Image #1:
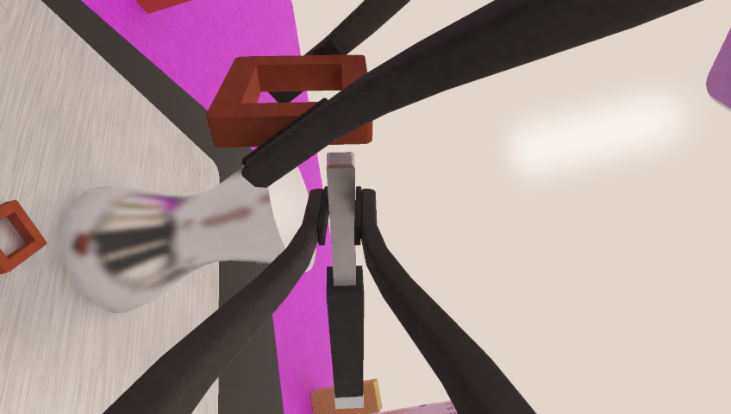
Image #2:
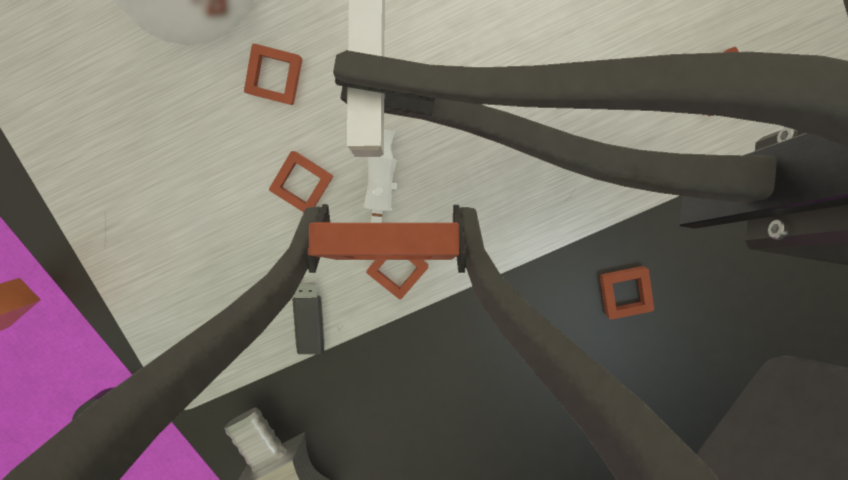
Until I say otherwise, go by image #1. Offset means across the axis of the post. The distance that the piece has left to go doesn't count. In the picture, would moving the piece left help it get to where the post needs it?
No
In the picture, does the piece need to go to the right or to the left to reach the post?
It needs to go to the right.
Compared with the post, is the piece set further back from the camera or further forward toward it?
Further forward
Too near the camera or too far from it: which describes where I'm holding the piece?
Too near the camera.
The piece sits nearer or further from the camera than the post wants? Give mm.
Nearer, 4 mm.
